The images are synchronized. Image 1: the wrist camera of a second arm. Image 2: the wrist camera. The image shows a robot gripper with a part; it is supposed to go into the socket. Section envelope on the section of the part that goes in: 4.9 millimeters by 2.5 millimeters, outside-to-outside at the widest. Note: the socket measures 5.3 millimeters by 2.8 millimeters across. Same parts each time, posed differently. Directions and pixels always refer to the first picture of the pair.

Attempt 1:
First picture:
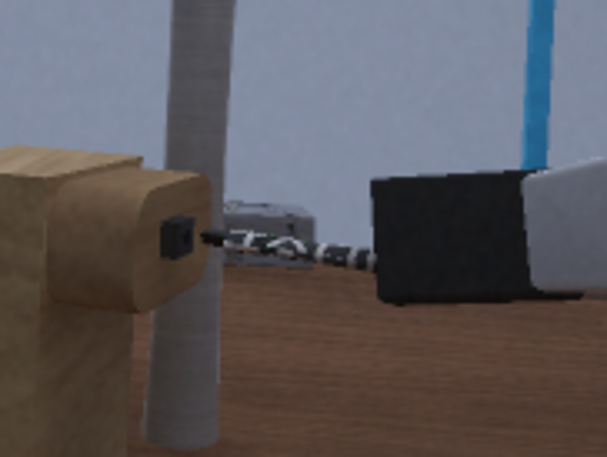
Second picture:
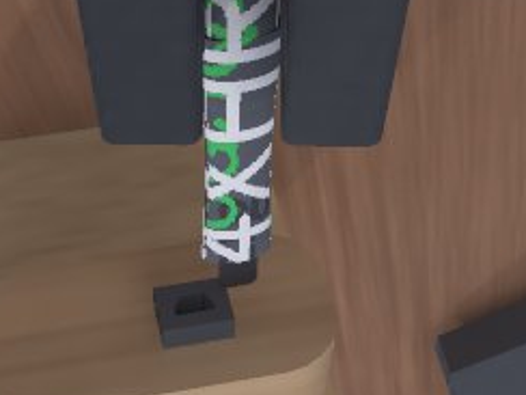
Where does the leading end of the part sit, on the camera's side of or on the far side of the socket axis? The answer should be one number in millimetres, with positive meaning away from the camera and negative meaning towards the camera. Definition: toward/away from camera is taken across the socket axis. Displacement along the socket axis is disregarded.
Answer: -5.3
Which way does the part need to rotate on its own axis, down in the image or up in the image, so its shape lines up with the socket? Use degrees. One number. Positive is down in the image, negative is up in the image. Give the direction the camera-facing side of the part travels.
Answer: -2
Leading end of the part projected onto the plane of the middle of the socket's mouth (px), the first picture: [178, 233]

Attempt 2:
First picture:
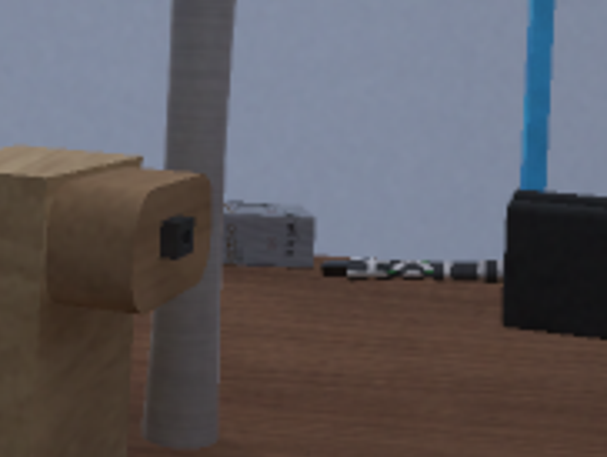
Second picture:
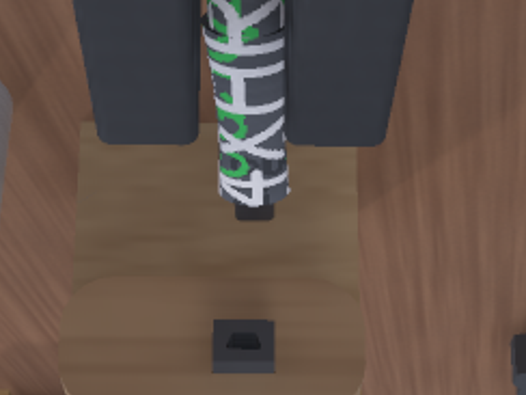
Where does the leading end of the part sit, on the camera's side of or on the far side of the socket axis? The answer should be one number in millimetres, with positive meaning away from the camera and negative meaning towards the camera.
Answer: -0.7
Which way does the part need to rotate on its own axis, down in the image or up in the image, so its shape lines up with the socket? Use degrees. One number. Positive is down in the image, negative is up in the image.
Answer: 0
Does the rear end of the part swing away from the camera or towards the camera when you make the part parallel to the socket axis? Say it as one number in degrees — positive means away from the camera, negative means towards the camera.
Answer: -1
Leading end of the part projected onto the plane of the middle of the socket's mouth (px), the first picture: [183, 253]

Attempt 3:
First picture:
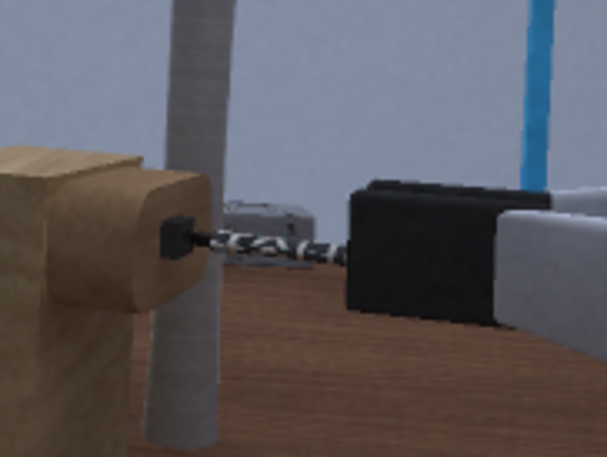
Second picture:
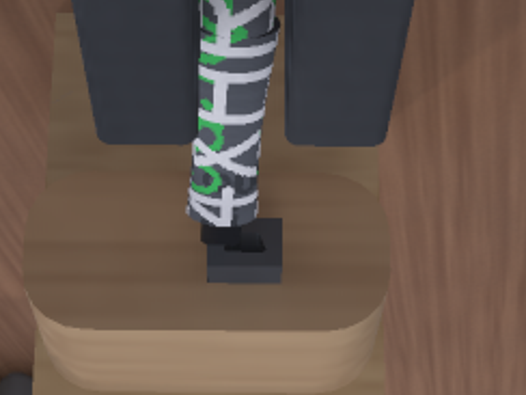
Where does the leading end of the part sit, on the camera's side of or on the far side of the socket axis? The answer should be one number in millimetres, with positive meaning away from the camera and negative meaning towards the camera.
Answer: 3.1
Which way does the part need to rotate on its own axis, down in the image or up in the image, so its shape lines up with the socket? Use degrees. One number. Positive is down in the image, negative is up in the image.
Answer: 0
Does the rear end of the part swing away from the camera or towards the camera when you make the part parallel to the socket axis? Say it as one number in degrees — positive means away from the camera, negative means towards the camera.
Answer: 3
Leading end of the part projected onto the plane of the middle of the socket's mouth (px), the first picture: [191, 237]

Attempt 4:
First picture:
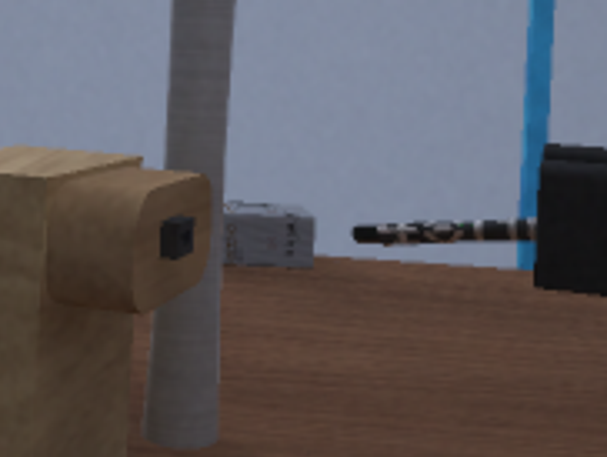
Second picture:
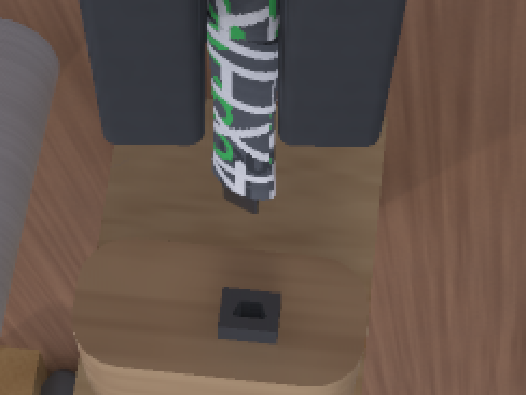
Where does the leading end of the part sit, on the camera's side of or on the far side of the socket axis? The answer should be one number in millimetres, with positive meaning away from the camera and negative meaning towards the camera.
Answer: 0.1
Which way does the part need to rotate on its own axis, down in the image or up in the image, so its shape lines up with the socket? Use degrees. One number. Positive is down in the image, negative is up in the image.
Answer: 21
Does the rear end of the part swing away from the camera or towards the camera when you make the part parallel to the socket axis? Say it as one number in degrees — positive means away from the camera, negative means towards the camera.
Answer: 2
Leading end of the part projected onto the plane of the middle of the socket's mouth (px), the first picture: [188, 218]

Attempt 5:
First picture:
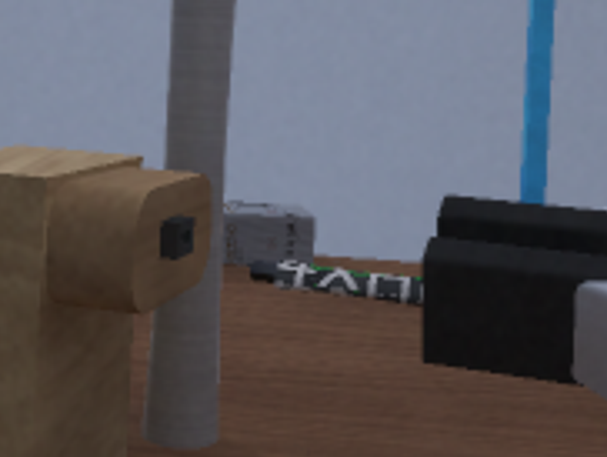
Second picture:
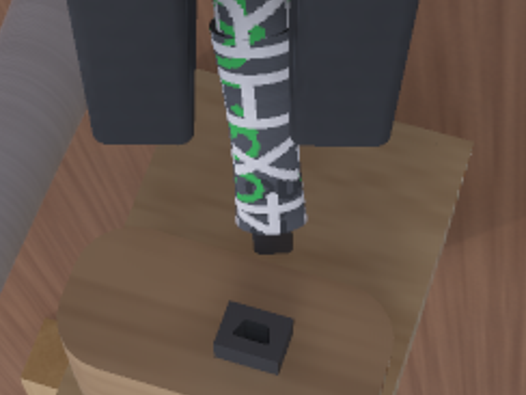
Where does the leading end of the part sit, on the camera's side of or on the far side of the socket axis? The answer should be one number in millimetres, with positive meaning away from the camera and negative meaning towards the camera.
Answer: -0.4
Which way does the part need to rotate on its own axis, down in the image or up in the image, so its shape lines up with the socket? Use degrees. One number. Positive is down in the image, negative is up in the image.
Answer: -18
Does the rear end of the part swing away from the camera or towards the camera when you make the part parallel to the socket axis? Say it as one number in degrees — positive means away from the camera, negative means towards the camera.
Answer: -5
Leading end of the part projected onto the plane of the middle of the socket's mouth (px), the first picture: [182, 263]

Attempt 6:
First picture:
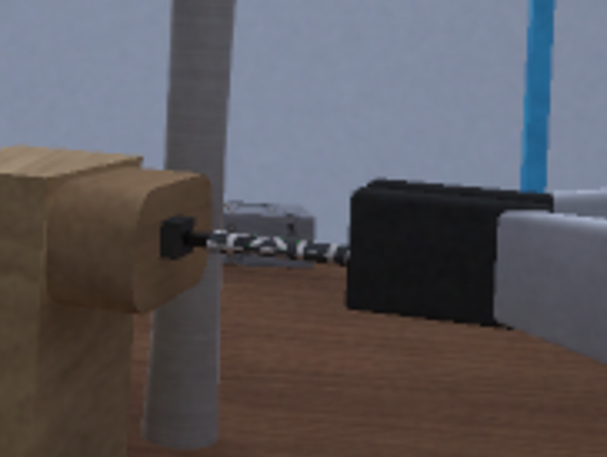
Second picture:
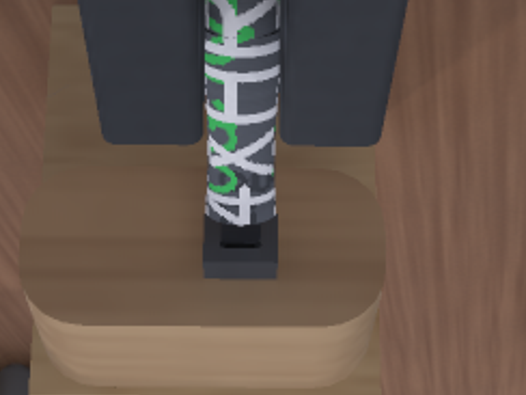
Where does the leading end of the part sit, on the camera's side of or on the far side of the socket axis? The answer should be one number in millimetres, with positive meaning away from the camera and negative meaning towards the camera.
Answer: 0.0
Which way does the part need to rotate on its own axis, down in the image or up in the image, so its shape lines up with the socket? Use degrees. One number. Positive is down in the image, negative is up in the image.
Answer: 0
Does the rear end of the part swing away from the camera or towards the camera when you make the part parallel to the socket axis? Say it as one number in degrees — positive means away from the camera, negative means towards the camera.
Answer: 0
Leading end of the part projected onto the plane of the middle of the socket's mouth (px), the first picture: [186, 238]
